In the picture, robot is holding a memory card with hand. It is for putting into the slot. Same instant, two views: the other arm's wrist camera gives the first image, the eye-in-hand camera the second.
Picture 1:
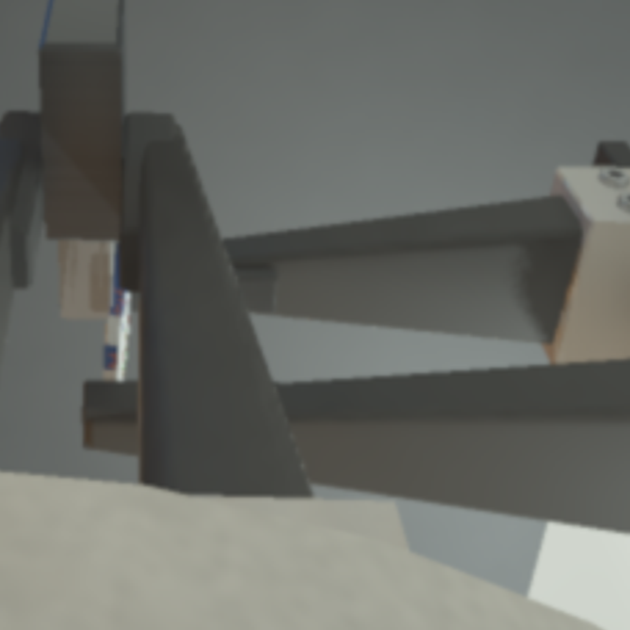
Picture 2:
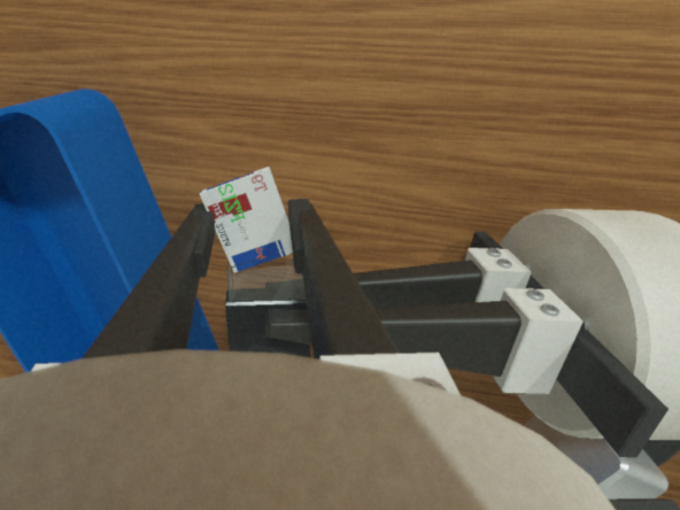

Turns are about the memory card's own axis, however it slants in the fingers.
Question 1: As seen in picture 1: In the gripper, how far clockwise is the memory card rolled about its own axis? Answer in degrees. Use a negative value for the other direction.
5
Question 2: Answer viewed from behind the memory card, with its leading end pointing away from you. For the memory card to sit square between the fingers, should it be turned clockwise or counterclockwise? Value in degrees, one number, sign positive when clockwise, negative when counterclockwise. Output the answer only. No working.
5
